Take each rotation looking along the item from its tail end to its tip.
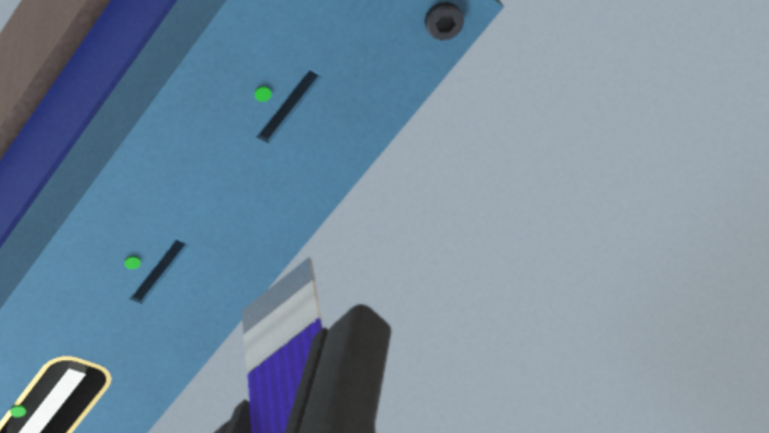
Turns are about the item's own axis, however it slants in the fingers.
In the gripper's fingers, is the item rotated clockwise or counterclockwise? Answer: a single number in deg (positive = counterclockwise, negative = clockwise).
-5
